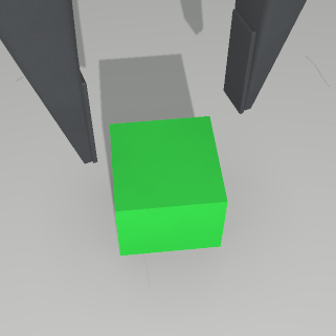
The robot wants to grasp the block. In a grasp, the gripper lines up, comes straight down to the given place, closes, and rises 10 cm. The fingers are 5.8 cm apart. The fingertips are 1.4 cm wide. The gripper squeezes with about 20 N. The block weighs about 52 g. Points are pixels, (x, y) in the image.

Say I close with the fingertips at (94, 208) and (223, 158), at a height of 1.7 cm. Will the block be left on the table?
No
